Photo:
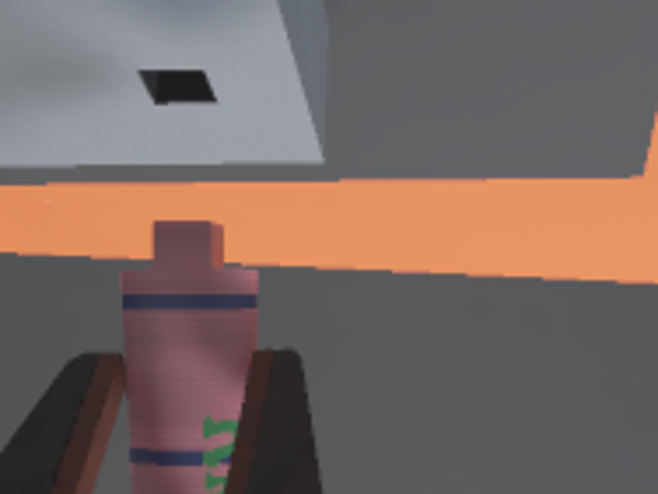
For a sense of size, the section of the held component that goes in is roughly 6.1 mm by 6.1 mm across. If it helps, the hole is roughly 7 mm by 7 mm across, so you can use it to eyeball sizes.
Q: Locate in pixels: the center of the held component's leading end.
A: x=188, y=223

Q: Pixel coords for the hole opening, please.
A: x=178, y=87

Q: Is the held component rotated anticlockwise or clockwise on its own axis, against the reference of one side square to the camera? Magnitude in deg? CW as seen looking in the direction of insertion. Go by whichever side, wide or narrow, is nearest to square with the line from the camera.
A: Unclear from this view: probably between 9.0° clockwise and 19.0° anticlockwise. A closer look or another angle would help.

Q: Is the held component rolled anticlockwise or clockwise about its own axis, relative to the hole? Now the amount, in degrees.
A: Can't tell exactly from this view: somewhere between 10.0° clockwise and 18.0° anticlockwise. A closer look or another angle would help.

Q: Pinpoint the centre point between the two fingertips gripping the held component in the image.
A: x=191, y=362

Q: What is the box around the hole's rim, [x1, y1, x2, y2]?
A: [138, 70, 216, 103]

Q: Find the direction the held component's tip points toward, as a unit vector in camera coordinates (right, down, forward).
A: [0.00, -1.00, -0.06]

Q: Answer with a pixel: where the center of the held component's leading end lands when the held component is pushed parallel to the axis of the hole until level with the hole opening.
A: x=198, y=76

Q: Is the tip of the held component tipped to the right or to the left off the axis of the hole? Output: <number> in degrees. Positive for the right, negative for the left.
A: -4.9

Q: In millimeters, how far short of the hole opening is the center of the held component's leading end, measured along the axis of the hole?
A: 17.5 mm

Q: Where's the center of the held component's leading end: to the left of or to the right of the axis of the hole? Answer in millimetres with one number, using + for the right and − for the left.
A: 2.0

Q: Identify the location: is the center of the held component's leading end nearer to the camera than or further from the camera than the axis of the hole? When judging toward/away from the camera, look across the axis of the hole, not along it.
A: nearer

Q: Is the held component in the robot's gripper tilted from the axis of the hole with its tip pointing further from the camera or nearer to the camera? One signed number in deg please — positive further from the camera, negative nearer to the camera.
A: -20.3

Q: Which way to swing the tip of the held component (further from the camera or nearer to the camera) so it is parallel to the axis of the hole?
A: further

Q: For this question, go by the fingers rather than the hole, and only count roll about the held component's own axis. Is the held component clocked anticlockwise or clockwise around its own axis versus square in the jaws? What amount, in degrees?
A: Unclear from this view: probably between 11.0° clockwise and 17.0° anticlockwise. A closer look or another angle would help.

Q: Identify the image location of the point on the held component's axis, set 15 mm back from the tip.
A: x=191, y=365
